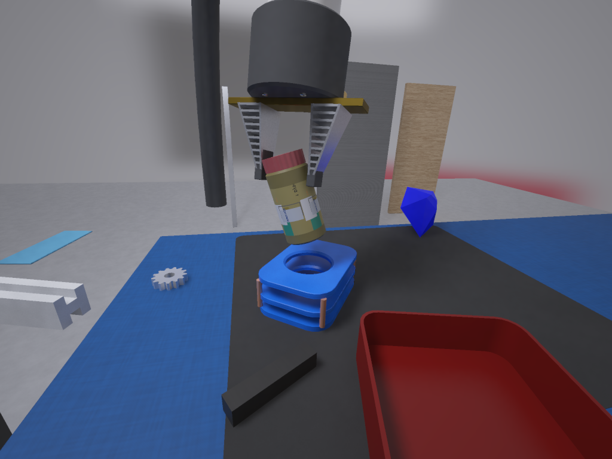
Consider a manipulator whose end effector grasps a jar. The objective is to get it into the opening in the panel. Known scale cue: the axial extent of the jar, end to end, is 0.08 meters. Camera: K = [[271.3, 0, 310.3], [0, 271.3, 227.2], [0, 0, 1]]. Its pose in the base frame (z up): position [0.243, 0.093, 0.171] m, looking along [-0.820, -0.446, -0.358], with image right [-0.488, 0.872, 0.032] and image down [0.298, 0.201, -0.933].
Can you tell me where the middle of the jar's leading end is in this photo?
(306, 237)

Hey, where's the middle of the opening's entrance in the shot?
(308, 261)

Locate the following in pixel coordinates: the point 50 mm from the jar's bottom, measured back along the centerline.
(291, 187)

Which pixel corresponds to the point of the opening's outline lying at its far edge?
(308, 251)

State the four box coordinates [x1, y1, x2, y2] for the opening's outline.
[285, 251, 331, 273]

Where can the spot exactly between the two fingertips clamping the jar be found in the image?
(287, 183)

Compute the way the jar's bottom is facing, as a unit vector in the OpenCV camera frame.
[0.27, 0.92, 0.29]

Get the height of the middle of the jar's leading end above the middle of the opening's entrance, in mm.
28.8 mm

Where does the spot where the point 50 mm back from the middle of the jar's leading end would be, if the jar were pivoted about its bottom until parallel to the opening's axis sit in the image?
(308, 186)

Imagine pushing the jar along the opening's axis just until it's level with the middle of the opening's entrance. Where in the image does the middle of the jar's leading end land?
(306, 263)

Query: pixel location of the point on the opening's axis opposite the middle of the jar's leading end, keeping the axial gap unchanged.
(309, 235)

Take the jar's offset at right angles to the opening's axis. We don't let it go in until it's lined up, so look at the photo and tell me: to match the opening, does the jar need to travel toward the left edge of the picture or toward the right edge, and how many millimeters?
Toward the right edge, 2.5 mm

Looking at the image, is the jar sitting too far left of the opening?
Yes

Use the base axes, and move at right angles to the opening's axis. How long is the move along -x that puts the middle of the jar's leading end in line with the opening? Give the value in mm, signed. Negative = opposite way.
5.5

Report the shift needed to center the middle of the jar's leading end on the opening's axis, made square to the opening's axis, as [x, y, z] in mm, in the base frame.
[-5.5, -0.2, 0.0]

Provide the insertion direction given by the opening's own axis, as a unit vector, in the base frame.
[0.00, 0.00, -1.00]

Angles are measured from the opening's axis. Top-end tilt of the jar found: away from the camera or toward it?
The top end is tilted 4° away from the camera.

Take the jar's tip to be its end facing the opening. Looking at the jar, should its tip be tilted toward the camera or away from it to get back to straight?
away

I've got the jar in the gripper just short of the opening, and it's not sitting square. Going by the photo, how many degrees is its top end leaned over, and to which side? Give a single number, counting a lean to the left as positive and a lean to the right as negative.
18°
